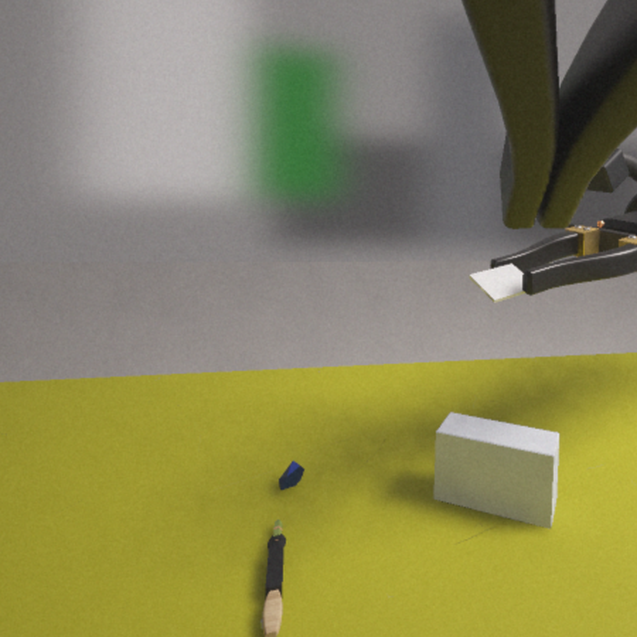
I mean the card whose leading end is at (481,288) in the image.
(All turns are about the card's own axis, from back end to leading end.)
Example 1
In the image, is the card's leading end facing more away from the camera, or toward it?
Toward
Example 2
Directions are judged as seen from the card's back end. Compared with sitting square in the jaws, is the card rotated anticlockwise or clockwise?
Anticlockwise
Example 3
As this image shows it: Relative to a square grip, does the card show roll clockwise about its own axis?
Yes
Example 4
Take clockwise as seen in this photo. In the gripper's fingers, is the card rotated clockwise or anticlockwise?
Clockwise
